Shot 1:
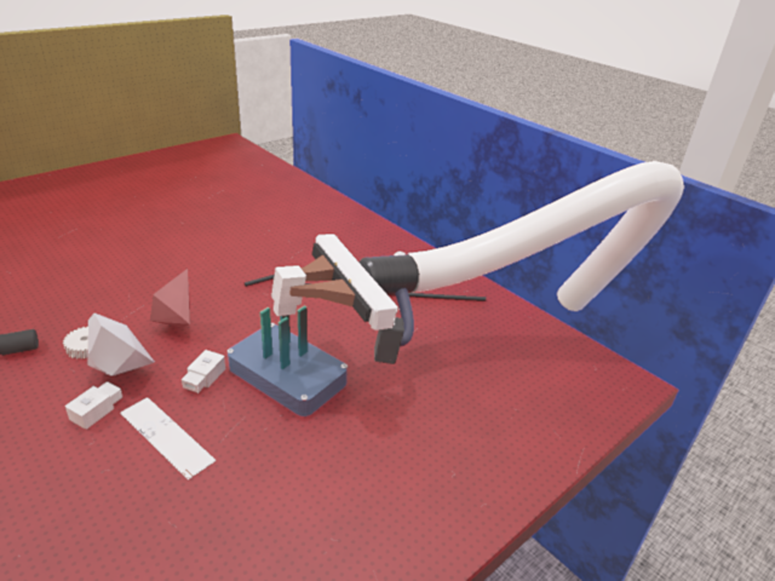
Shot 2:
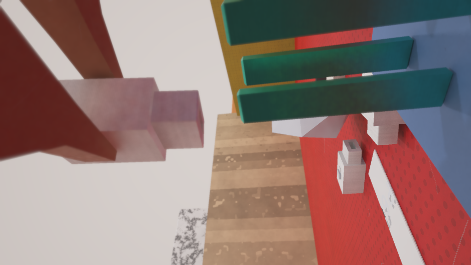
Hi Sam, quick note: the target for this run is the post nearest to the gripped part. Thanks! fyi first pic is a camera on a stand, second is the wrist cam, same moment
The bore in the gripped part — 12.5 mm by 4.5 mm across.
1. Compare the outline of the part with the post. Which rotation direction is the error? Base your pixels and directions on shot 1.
Clockwise
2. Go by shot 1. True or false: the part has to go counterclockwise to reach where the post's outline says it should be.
True.
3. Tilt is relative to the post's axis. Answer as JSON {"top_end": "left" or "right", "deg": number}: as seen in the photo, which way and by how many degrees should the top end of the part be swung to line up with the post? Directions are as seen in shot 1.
{"top_end": "left", "deg": 10}
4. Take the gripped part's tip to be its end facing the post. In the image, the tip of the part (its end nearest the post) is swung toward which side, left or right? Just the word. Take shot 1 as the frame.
left
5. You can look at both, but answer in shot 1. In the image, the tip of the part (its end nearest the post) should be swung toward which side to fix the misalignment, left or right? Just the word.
right
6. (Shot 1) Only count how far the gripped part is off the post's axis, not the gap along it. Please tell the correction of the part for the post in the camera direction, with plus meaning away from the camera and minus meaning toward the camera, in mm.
+3.9 mm
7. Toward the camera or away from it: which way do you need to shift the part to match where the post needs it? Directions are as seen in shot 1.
Away
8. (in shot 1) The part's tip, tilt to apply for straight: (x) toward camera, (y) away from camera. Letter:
y
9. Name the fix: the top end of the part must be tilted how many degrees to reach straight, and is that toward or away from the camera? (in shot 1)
2 degrees toward the camera
